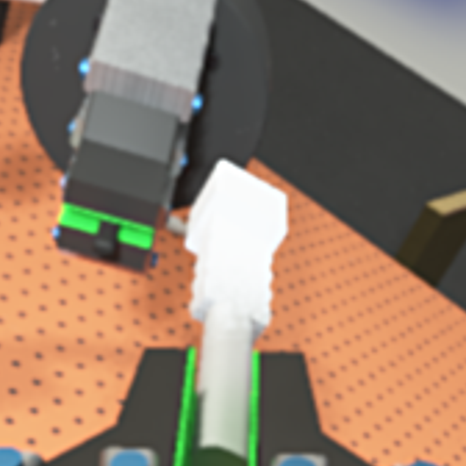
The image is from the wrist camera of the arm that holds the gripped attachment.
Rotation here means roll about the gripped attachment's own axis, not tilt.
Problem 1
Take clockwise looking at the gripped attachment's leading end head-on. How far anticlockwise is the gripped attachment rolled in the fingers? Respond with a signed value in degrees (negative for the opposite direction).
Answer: 29
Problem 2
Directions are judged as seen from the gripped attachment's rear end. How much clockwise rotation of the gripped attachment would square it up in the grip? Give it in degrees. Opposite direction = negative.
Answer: -29
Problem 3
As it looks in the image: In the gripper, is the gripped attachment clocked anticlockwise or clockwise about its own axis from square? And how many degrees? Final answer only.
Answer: Clockwise, 29°
